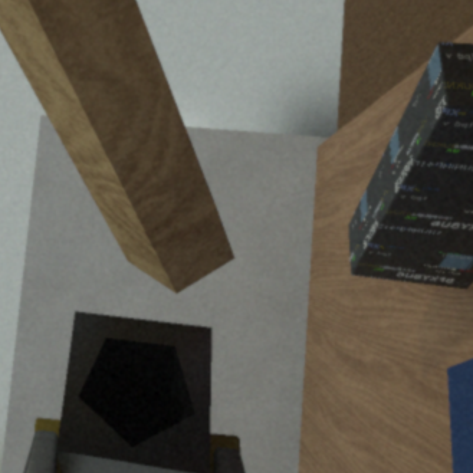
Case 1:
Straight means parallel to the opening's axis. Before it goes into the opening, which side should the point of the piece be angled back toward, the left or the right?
It should be angled back toward the left.
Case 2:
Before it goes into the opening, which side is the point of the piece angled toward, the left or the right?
It's angled toward the right.
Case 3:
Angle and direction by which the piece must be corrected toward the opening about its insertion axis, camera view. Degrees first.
2° counterclockwise
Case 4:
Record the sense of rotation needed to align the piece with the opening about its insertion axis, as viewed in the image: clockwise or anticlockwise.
anticlockwise
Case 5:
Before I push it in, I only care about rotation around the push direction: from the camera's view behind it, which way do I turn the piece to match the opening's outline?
Counterclockwise
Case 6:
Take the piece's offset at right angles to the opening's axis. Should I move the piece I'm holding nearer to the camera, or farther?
I should move it nearer.
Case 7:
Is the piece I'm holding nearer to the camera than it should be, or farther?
It's farther than it should be.
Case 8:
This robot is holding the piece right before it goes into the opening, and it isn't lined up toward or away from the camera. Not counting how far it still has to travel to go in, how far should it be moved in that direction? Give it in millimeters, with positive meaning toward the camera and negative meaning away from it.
+27.3 mm
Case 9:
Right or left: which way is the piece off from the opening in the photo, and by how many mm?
Right, 7.3 mm
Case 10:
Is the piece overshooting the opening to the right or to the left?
right
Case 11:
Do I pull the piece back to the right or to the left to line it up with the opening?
left
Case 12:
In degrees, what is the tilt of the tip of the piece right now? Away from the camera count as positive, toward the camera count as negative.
-3°
